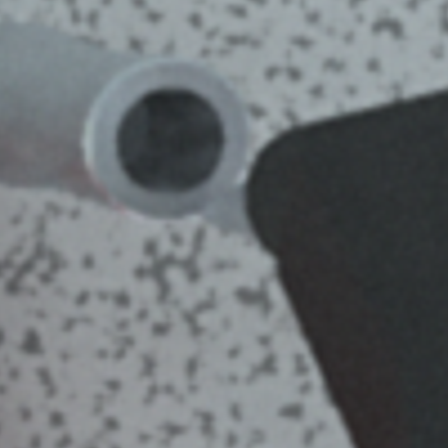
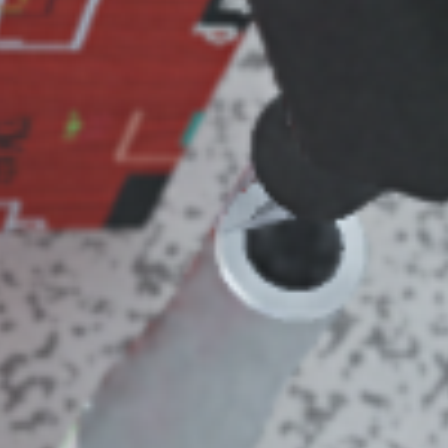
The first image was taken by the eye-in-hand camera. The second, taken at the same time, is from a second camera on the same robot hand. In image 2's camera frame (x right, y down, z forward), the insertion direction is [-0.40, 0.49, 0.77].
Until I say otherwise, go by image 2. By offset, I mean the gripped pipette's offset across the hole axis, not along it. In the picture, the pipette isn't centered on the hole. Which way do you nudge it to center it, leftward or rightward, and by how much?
Rightward, 5.6 mm

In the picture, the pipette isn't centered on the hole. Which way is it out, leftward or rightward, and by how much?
Leftward, 5.6 mm

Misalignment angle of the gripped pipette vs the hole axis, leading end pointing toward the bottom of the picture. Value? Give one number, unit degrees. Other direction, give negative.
-6

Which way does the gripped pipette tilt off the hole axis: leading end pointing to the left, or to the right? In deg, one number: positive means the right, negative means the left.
-8

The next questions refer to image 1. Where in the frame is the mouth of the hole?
(170, 141)

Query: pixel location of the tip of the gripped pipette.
(211, 215)

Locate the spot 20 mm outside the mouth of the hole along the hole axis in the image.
(286, 169)

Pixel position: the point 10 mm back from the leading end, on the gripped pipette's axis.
(271, 206)

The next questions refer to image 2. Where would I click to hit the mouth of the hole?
(294, 243)

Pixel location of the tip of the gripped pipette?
(221, 225)

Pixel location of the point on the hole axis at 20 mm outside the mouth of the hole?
(373, 125)

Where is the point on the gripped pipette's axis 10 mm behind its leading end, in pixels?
(274, 185)

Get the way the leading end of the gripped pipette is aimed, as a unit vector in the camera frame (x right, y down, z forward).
[-0.53, 0.37, 0.76]

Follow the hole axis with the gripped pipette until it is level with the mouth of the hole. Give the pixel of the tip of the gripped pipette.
(218, 231)

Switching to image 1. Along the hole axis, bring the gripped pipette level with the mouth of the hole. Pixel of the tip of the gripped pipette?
(206, 213)
